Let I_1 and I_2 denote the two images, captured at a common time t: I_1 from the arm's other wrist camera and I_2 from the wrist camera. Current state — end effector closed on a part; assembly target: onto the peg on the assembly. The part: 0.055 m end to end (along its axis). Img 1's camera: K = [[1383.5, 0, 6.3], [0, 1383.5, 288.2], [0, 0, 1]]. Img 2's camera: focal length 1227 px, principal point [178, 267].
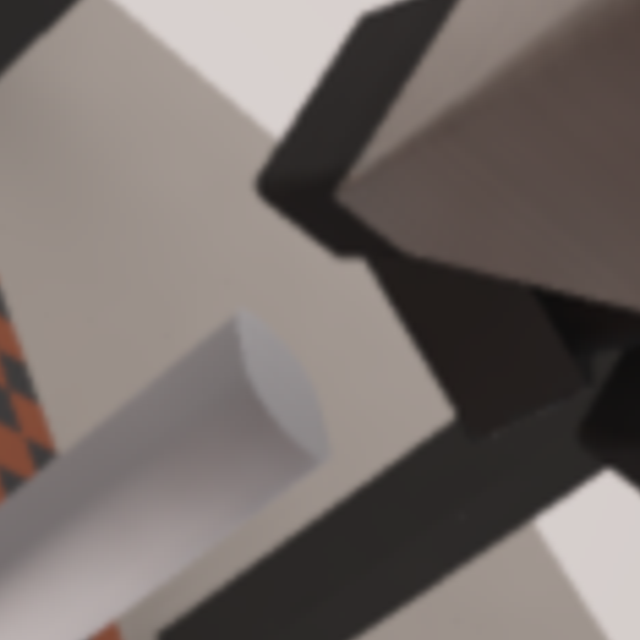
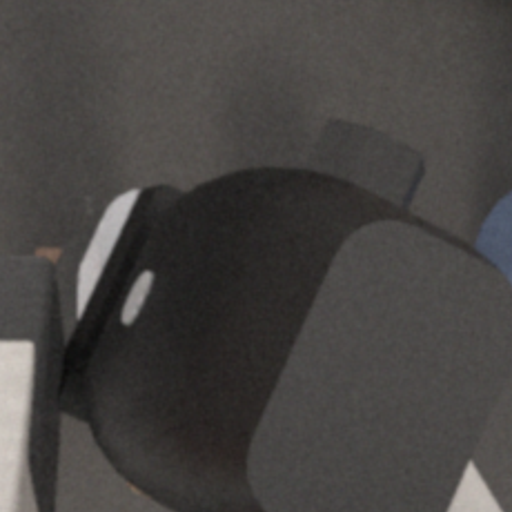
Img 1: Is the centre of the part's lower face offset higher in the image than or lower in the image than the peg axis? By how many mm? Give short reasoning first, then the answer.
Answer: Leading end at [434, 315], peg at [282, 381]
Gap along the axis ≈ 13.3 mm
Pushed straight on, it lands at [293, 423]
Its miss has a component of 39.7 px down in the image
Scale that way ≈ 13.08 px/mm
Offset = 39.7 / 13.08 = 3.0 mm
Answer: Lower, 3.0 mm

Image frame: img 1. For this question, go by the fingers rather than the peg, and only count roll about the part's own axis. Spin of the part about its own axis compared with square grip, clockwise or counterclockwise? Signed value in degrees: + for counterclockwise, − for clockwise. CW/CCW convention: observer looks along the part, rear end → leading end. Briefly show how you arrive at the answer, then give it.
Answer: Across its leading end, its midline runs from [381, 227] to [488, 405]
Square in the fingers, that would run from [380, 241] to [486, 386]
So it's rolled about 26° clockwise
Answer: -26

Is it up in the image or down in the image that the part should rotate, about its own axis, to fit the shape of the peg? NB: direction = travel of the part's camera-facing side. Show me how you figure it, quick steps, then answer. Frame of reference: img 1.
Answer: Across its leading end, its midline runs from [381, 227] to [488, 405]
Matched to the peg, that would run from [380, 240] to [487, 387]
So it's rolled about 24° up in the image
Answer: Down

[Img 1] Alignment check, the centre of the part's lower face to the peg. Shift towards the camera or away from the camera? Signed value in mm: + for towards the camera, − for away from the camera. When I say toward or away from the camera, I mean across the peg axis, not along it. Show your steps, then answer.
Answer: Leading end at [434, 315], peg at [282, 381]
Gap along the axis ≈ 13.3 mm
Pushed straight on, it lands at [293, 423]
Its miss has a component of 18.4 px towards the camera
Scale that way ≈ 3.37 px/mm
Offset = 18.4 / 3.37 = 5.5 mm
Answer: -5.5

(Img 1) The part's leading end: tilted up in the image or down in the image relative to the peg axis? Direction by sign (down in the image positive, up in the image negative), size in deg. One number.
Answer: -10

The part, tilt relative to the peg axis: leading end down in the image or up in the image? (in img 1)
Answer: Up
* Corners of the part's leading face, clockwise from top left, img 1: [355, 249], [403, 209], [500, 370], [473, 447]
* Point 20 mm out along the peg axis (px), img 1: [488, 221]
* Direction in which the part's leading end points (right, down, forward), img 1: [-0.77, 0.47, 0.43]
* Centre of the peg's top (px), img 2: [145, 270]
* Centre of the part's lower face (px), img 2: [159, 321]
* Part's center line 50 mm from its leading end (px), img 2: [357, 382]
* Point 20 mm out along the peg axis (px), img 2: [165, 250]
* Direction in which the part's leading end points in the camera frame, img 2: [-0.25, -0.03, 0.97]
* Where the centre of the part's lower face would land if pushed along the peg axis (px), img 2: [146, 327]

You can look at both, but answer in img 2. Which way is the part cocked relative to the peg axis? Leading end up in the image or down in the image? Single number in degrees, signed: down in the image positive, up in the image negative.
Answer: -7

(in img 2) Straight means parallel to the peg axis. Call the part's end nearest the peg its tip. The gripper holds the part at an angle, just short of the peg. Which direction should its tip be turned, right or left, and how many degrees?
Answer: Right, 7 degrees

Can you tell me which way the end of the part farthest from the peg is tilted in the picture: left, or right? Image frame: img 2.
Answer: Right
